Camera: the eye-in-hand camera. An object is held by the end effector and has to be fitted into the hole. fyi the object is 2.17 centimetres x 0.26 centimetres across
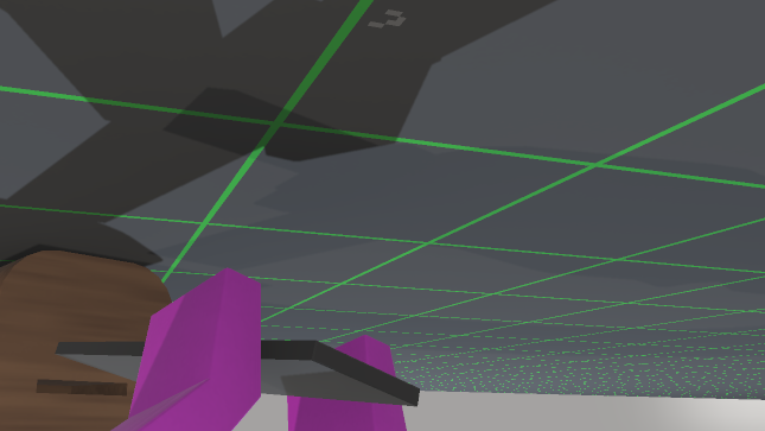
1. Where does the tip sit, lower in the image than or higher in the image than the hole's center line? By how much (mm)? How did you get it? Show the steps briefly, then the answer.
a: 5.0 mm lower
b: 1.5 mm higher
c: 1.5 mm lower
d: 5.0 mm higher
Tip at [100, 363], hole at [83, 387]
Gap along the axis ≈ 9.0 mm
Pushed straight in, it lands at [82, 365]
Its miss has a component of 22.6 px up in the image
Scale that way ≈ 4.5 px/mm
Offset = 22.6 / 4.5 = 5.0 mm
So: d
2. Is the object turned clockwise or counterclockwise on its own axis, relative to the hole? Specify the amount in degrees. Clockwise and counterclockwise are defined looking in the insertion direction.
Clockwise, 14°
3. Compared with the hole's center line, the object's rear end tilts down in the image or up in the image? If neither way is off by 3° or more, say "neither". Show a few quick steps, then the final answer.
Tip at [100, 363]
50 mm back along its center line: [246, 369]
If it were straight, that would be at [245, 349]
The difference has a component of 20.9 px down in the image
At about 6.32 px/mm, that's 20.9 / 6.32 = 3.3 mm
Its rear end leans asin(3.3 / 50) = 4° that way, so its tip points up in the image
So: Down
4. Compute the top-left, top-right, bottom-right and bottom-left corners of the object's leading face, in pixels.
[58, 342], [143, 372], [140, 383], [54, 353]
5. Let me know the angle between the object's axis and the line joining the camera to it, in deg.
27°
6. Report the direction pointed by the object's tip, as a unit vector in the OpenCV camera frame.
[-0.64, 0.12, 0.76]
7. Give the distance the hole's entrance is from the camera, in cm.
16.0 cm
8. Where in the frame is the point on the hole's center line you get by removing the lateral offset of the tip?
[102, 387]
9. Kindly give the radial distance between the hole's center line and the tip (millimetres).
5.0 mm
